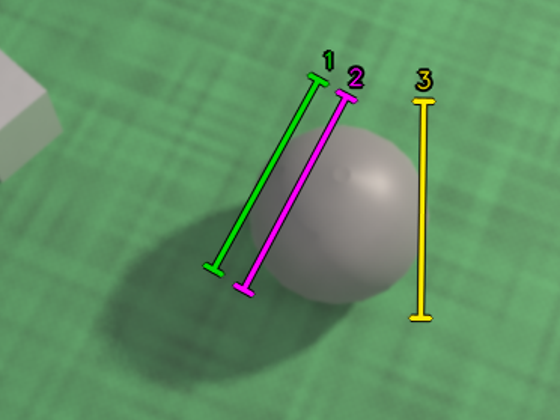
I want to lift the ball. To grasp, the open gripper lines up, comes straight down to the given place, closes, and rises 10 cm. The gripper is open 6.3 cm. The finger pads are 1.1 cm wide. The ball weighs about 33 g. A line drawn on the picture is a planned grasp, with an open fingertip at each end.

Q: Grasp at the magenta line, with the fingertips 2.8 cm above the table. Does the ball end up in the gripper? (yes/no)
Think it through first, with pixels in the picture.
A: Open fingertips: (243, 289) and (346, 96)
Way in: clear.
The fingers overlap it by 1.8 cm from their tips.
Width at the pads: 4.3 cm
Once gripped, the pads press on it about 20° from head-on.
Weight: about 33 g
Center of mass: (338, 214), 1.2 cm horizontally from the middle of where it's gripped
The pads can hold that.
Answer: yes
